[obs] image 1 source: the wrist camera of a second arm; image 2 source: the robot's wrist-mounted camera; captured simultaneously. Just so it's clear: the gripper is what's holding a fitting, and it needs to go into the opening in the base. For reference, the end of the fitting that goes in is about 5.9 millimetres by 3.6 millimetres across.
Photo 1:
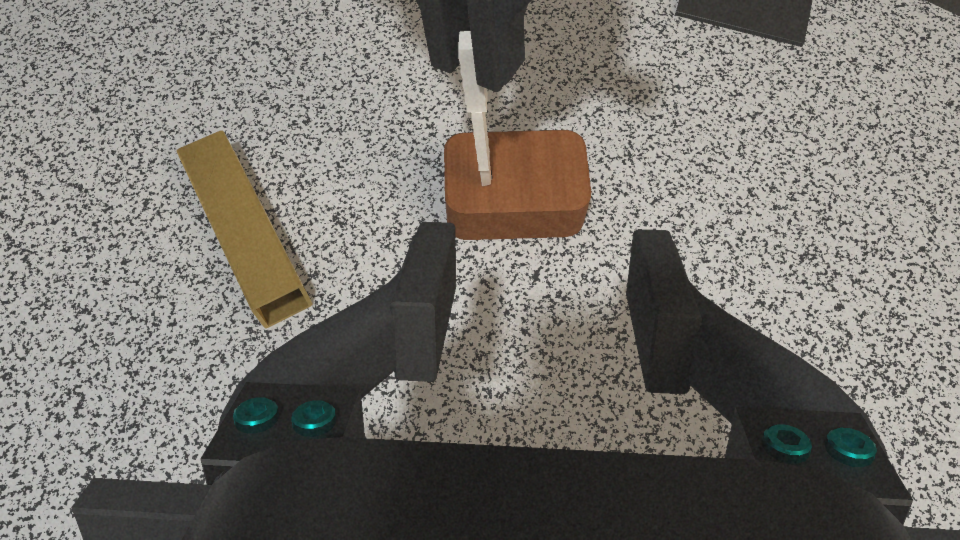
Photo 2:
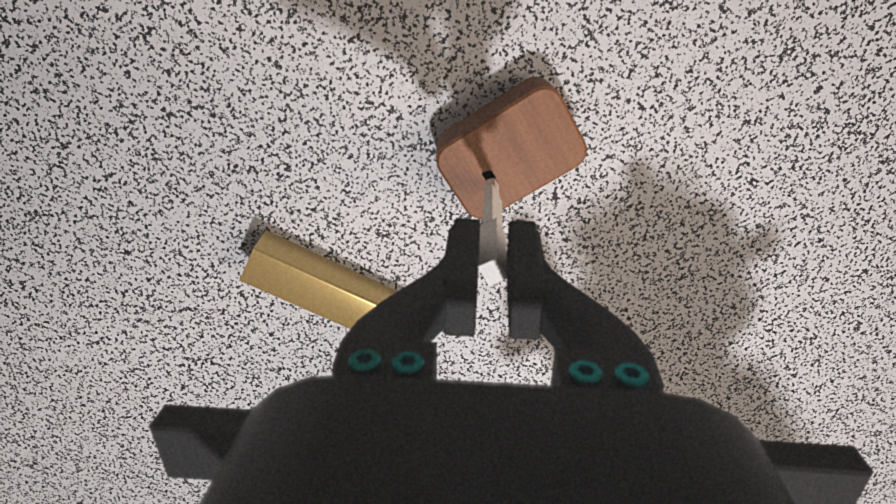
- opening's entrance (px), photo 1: [486, 174]
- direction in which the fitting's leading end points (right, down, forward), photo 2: [0.08, -0.47, 0.88]
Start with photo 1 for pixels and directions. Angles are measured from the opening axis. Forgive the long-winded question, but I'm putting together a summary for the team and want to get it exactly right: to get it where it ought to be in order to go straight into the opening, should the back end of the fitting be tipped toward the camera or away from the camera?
Toward
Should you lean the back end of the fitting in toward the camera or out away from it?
toward
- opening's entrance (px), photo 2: [489, 176]
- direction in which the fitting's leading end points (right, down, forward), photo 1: [0.08, 0.46, 0.89]
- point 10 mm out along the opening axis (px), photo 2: [491, 185]
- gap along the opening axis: 1 mm
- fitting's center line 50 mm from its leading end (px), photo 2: [492, 238]
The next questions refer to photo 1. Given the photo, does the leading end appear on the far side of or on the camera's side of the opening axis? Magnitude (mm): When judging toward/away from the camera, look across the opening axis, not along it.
camera's side, 3 mm
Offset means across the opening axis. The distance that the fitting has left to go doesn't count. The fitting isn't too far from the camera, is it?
No, it isn't.
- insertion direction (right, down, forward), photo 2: [-0.01, -0.46, 0.89]
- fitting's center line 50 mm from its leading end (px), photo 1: [475, 91]
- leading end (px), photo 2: [493, 183]
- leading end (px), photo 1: [486, 180]
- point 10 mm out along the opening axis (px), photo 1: [486, 160]
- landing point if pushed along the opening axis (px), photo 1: [486, 181]
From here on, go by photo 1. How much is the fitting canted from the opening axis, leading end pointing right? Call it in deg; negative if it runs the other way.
5
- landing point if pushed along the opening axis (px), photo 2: [492, 183]
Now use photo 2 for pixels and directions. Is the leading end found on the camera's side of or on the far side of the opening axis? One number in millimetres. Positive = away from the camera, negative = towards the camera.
3
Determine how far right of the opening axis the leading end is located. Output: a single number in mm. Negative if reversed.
1
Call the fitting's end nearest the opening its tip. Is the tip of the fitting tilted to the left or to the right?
The tip is tilted to the right.
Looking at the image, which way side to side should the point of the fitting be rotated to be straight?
Left
